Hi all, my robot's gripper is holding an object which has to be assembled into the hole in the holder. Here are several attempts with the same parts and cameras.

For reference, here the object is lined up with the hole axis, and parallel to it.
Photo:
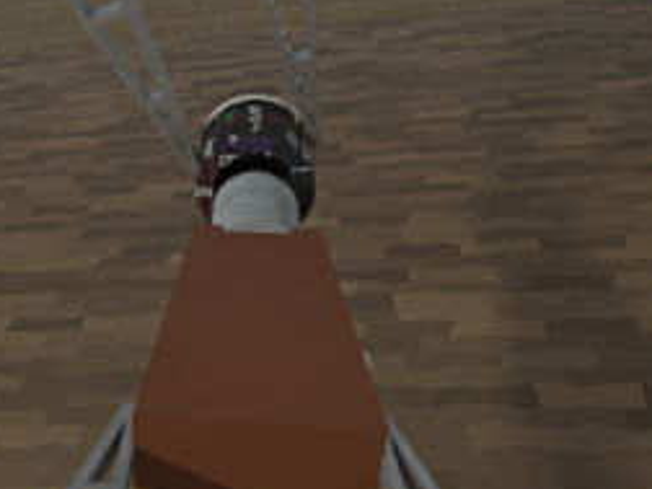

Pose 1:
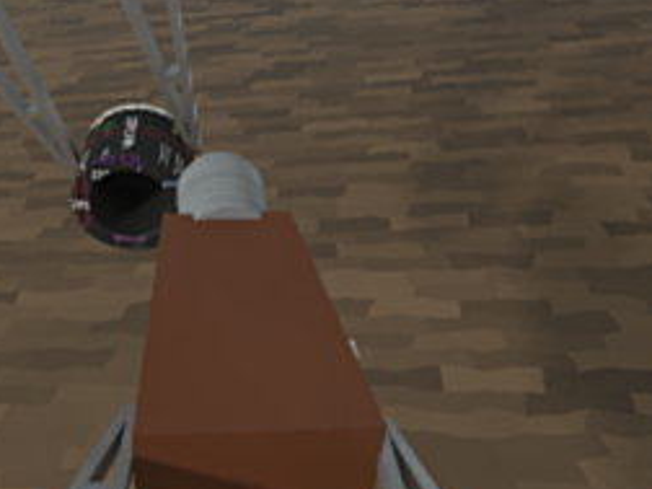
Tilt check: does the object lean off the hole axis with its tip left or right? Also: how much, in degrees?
6.4° left

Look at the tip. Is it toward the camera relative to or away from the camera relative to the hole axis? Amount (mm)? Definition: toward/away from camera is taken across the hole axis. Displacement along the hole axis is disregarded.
16.5 mm toward

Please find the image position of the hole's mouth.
(129, 204)

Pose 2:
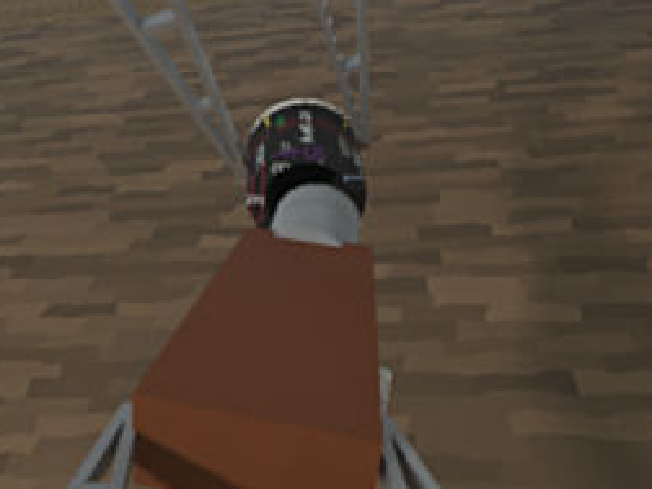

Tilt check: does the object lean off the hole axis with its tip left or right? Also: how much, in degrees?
10.6° right

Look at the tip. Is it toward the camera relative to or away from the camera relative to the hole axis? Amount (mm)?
0.8 mm away

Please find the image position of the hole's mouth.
(306, 199)

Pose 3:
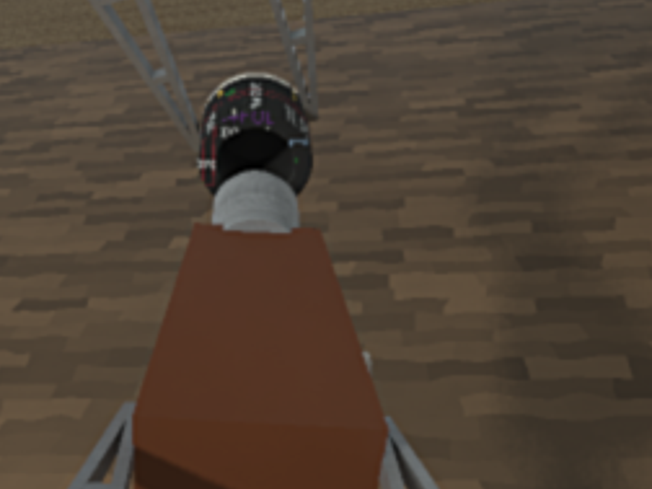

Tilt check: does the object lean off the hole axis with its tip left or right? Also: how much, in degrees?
0.0°

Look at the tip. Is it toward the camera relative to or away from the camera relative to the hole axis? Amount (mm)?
0.2 mm away

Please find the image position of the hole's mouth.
(255, 163)

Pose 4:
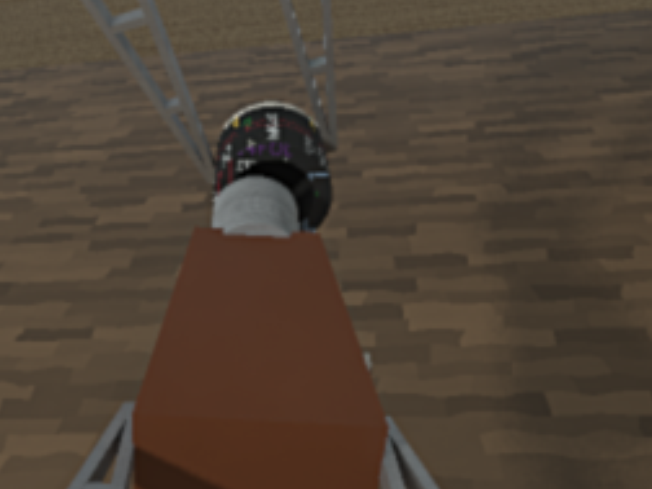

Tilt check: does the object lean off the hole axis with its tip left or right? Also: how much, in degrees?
0.0°

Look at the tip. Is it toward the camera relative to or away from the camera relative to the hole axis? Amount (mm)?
1.4 mm toward

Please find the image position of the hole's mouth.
(272, 197)
